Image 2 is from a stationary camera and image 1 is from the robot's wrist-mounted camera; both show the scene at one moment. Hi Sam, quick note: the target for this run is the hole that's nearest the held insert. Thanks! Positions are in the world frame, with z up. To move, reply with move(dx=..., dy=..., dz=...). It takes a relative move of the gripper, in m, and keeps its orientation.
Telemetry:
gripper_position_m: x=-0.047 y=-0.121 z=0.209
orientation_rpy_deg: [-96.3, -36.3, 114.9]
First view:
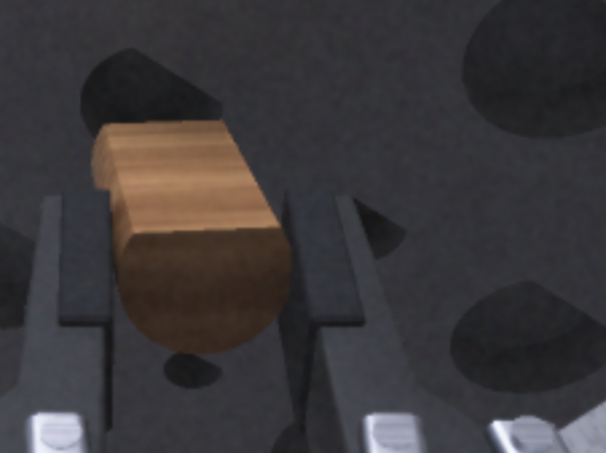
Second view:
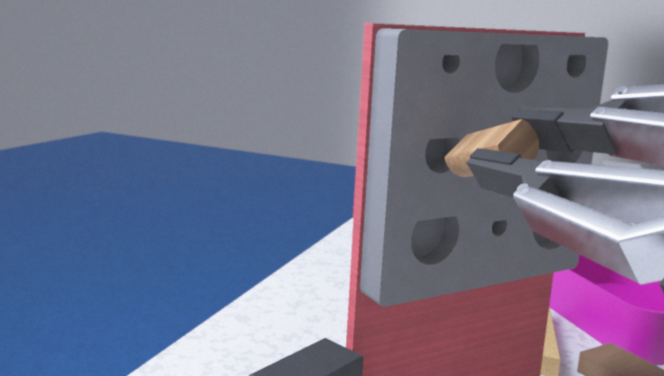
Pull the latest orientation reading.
[-96.3, -36.3, 114.9]
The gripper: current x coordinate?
-0.047
